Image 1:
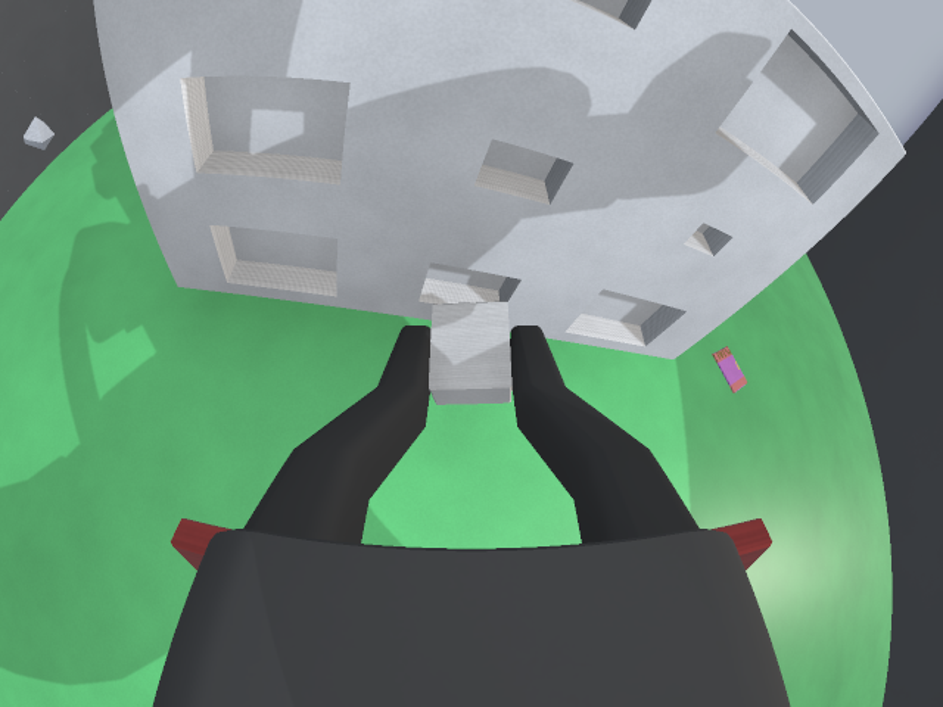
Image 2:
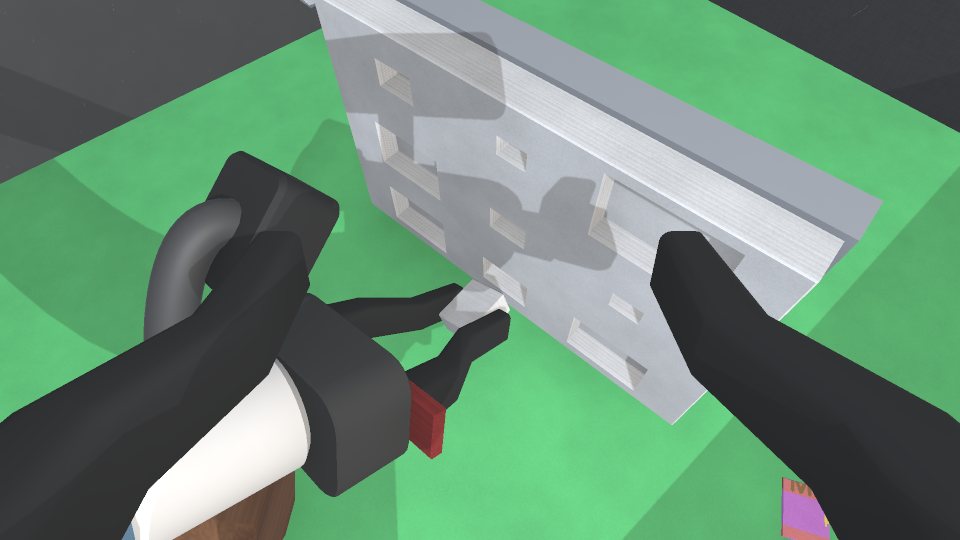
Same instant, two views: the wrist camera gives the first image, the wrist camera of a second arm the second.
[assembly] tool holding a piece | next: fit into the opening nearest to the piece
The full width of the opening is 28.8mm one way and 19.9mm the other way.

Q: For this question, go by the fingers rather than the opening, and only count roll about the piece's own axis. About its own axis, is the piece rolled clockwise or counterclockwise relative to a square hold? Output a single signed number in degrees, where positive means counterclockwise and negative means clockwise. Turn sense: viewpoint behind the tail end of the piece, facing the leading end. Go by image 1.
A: 4

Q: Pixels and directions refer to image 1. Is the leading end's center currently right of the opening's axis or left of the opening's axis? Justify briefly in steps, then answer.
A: Leading end at (471, 313), opening at (468, 290)
Gap along the axis ≈ 10.4 mm
Pushed straight in, it lands at (471, 286)
Its miss has a component of 2.9 px right
Scale that way ≈ 3.14 px/mm
Offset = 2.9 / 3.14 = 0.9 mm
Final answer: Right

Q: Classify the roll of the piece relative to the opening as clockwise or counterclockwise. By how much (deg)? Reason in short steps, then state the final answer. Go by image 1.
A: Across its leading end, its midline runs from (437, 314) to (505, 312)
Matched to the opening, that would run from (438, 308) to (503, 318)
So it's rolled about 21° counterclockwise
Final answer: Counterclockwise, 21 deg
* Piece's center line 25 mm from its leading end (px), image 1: (471, 391)
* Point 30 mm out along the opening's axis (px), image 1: (468, 374)
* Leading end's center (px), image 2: (491, 293)
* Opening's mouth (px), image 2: (504, 282)
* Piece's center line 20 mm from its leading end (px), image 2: (466, 321)
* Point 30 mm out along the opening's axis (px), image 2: (466, 321)
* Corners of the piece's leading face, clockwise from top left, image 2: (474, 279), (503, 293), (509, 308), (481, 293)
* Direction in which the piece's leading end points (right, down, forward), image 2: [0.65, -0.67, 0.36]
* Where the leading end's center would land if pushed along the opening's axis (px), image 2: (504, 280)

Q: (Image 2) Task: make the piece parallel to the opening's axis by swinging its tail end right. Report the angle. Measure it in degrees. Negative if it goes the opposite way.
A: -1
